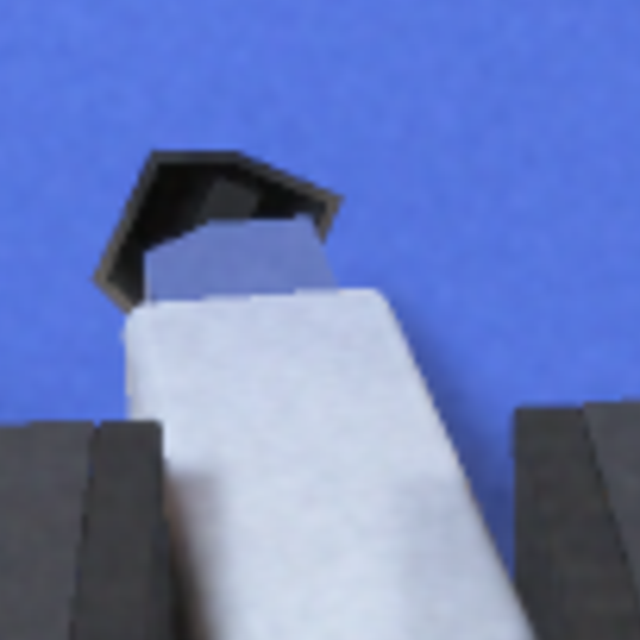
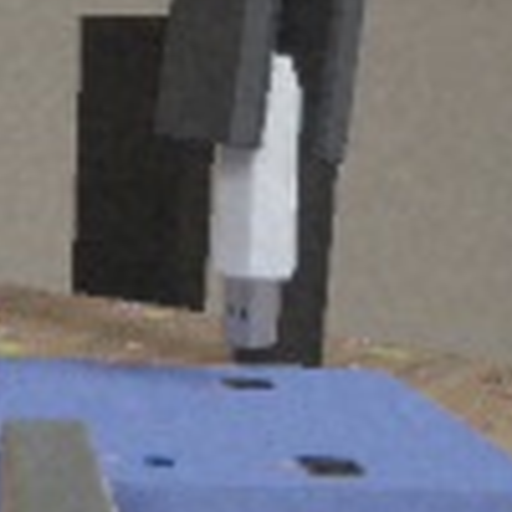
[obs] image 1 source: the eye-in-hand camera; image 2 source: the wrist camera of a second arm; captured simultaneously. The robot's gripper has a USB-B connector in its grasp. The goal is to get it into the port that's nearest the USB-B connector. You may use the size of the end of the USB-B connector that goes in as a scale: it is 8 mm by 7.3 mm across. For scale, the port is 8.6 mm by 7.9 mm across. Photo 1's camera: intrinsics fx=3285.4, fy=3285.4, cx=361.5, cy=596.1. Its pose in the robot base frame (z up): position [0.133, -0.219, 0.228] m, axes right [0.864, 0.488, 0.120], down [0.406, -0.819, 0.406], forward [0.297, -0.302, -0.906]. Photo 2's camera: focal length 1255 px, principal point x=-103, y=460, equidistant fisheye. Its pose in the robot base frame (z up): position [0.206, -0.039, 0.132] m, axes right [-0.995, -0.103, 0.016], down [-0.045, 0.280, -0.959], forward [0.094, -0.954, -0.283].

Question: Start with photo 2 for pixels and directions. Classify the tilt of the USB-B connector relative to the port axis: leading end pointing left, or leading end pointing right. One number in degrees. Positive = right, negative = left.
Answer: 1.3
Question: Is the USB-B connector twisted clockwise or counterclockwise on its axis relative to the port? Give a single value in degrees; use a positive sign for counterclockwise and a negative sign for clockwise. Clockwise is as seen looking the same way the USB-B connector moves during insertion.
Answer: 27.0
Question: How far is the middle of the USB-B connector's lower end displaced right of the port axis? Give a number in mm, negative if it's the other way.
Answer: 0
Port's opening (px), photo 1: x=211, y=253
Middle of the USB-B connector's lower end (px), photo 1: x=229, y=308
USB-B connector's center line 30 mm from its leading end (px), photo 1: x=317, y=592
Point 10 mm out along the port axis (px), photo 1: x=229, y=325
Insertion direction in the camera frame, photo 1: [-0.12, -0.41, 0.91]
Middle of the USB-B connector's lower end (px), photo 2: x=250, y=342
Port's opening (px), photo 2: x=248, y=383
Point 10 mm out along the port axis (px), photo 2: x=252, y=328
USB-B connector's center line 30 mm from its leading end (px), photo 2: x=257, y=172
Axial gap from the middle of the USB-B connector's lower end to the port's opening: 7 mm
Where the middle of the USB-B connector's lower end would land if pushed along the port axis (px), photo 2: x=247, y=383
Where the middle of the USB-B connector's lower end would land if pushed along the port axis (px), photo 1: x=215, y=255
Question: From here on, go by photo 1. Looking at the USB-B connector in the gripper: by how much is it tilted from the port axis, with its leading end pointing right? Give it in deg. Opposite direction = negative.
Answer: -1.0
